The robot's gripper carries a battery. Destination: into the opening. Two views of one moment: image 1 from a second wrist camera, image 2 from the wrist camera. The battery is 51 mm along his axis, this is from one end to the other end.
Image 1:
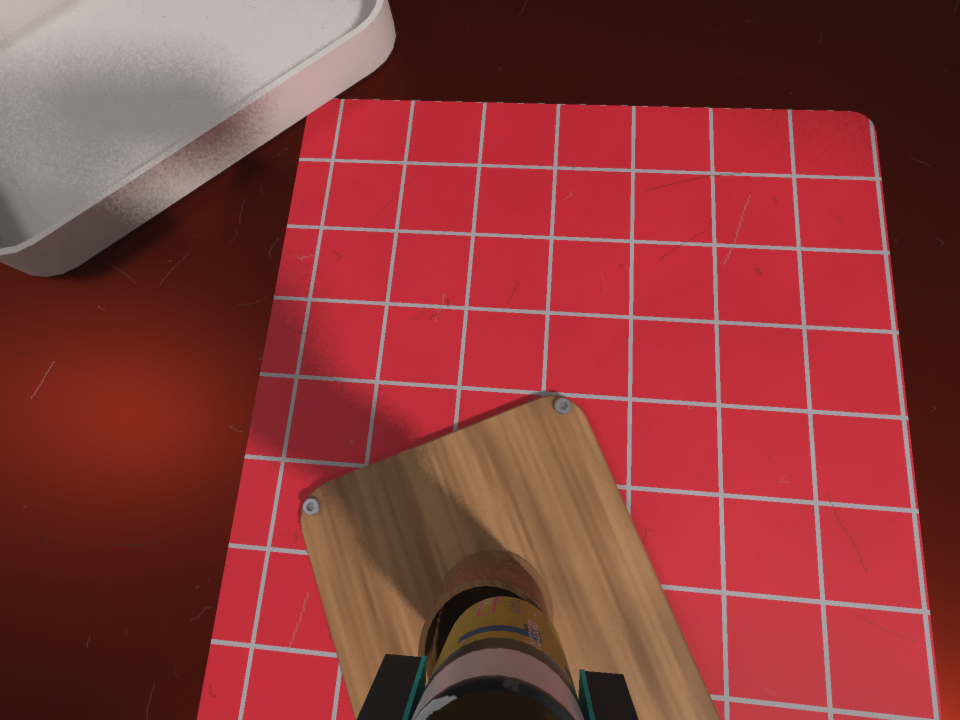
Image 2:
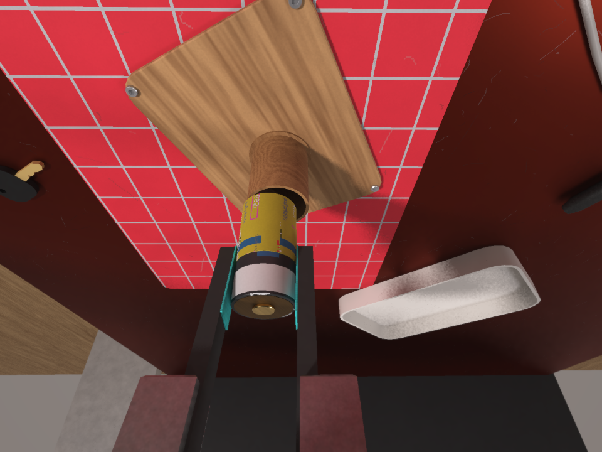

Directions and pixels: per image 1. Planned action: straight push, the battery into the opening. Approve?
No. Shift the battery 4 mm left. Then slide it straight in.
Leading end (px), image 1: [504, 661]
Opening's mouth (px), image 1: [487, 653]
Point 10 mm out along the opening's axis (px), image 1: [484, 669]
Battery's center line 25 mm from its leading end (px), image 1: [500, 710]
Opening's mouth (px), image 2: [277, 207]
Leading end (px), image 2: [269, 210]
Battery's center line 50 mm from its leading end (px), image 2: [263, 307]
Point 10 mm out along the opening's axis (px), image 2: [277, 223]
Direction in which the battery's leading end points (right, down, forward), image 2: [-0.01, -0.80, 0.60]
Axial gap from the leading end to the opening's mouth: 2 mm
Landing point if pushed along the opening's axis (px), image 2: [270, 206]
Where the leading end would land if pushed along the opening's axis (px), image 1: [504, 657]

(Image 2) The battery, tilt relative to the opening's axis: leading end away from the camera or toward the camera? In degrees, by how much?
0 deg
